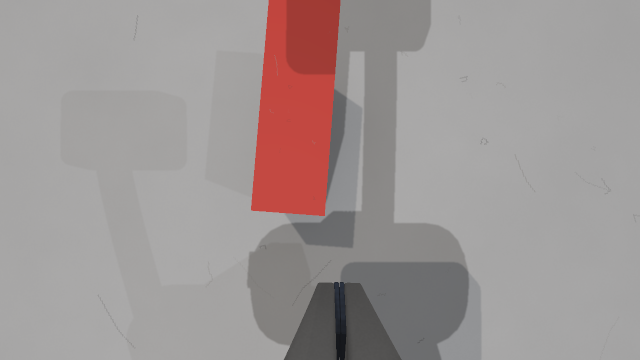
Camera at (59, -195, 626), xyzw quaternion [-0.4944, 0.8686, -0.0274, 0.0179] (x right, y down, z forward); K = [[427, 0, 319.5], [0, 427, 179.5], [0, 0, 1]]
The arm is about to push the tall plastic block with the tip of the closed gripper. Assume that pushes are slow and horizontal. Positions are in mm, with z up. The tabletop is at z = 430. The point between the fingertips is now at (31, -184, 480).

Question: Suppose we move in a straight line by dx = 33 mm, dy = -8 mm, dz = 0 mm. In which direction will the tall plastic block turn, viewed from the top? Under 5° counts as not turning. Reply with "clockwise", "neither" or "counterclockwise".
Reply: neither
